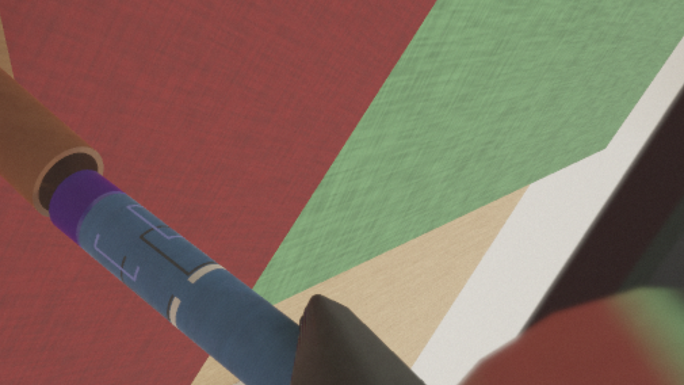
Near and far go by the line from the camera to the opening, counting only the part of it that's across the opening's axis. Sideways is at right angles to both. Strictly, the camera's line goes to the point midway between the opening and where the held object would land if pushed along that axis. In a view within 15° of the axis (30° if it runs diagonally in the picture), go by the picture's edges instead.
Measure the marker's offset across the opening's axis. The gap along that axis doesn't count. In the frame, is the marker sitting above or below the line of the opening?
Below

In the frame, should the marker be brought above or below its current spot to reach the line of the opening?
Above

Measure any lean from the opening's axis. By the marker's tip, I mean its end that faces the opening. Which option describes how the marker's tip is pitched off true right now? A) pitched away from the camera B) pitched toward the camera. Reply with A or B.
A

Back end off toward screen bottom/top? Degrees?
Toward screen top, 3°

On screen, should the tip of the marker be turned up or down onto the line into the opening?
up

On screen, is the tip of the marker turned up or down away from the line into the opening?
down

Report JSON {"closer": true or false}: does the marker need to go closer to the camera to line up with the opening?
{"closer": true}

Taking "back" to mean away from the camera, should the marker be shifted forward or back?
forward
